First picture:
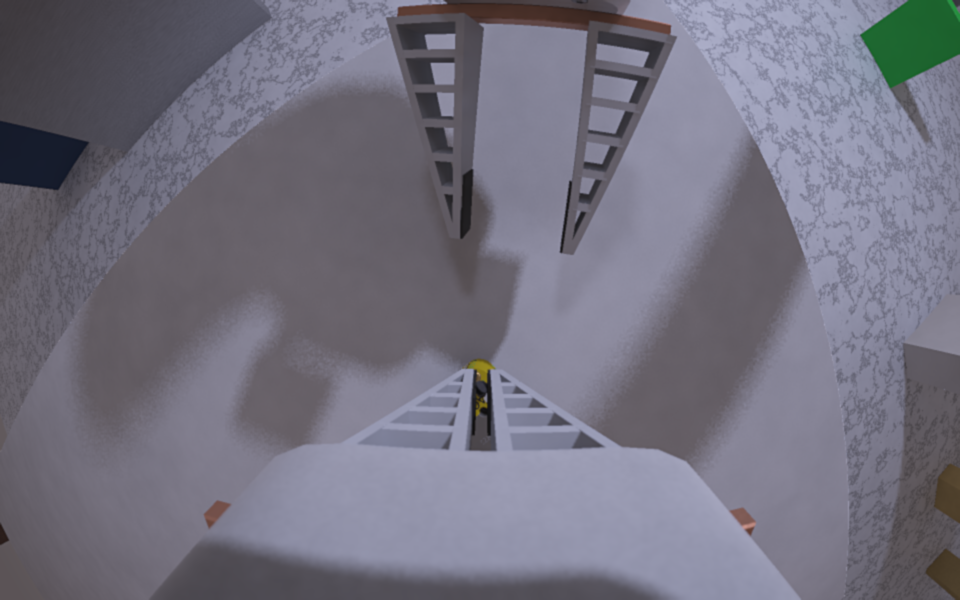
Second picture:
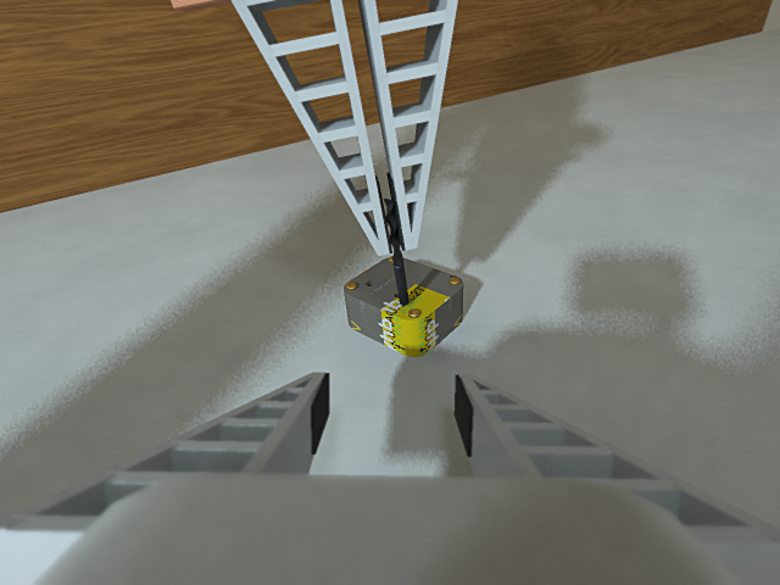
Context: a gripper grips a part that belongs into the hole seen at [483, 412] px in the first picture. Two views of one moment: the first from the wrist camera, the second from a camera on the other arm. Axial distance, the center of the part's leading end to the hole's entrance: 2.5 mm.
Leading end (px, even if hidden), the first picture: (481, 393)
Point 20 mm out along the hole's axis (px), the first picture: (479, 427)
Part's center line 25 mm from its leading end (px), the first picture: (481, 391)
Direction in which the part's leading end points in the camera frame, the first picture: [0.00, 0.26, 0.96]
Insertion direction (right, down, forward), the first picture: [0.11, -0.07, 0.99]
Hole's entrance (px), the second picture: (399, 294)
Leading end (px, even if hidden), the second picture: (404, 302)
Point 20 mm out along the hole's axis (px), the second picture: (397, 258)
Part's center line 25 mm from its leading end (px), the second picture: (399, 267)
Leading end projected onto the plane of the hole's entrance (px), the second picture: (404, 306)
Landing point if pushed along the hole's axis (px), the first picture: (482, 391)

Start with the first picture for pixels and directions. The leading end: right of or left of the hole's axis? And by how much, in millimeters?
3.6 mm left

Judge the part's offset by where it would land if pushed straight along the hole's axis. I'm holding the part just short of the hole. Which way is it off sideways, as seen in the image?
Left.

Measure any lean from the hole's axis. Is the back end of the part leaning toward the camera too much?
Yes

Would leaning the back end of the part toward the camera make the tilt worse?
Yes

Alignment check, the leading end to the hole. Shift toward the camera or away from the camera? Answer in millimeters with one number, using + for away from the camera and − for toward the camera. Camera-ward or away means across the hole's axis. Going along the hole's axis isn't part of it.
9.6

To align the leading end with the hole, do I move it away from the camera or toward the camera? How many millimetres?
9.6 mm away

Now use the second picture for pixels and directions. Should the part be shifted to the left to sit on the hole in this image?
Yes

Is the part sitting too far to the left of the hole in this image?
No
